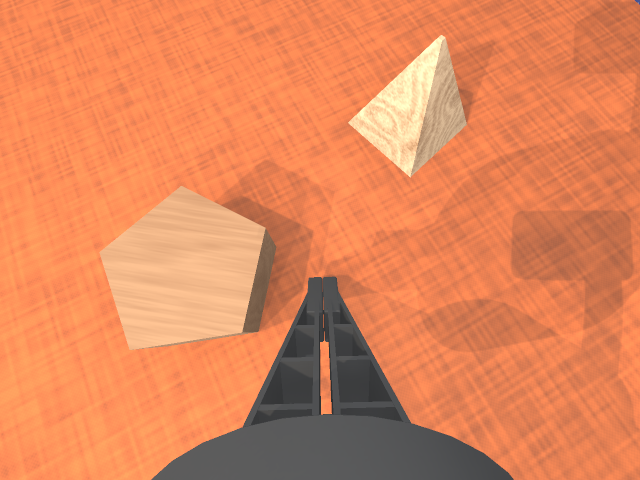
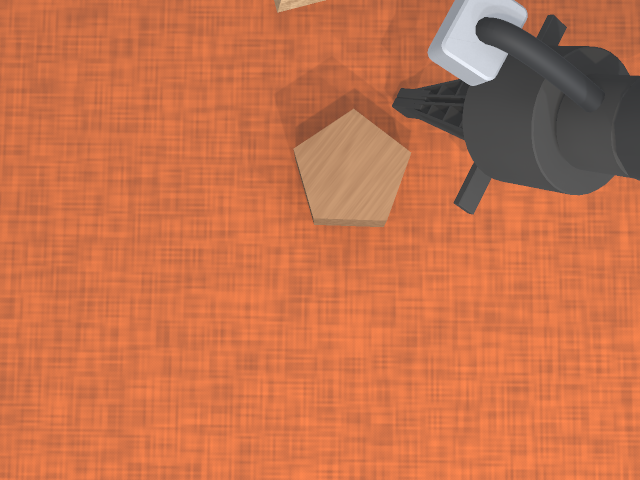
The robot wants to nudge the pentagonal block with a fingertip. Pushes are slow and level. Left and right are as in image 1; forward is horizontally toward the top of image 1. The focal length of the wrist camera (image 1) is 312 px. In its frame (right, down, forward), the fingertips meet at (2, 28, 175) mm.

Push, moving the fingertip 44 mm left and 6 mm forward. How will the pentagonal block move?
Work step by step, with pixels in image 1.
The push goes from (322, 290) to (245, 279).
In image 1, it goes mostly left.
The center of mass is at (198, 272). Projected to the push's height, it's at (206, 276).
The push's line passes through the center of mass.
Pushing left, through the center of mass, slides it with almost no turn.
Answer: It slides along with almost no turn.

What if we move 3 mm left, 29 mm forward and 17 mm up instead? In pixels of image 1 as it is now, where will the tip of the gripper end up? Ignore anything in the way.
(317, 231)
